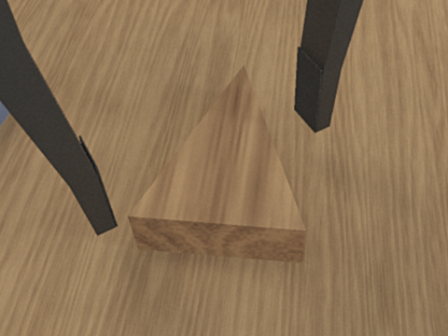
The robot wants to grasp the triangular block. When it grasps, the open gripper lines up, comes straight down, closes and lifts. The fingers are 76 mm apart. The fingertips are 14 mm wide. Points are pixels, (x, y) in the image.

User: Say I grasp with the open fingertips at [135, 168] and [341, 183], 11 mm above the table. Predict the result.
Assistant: It's held firmly, and lifts cleanly.
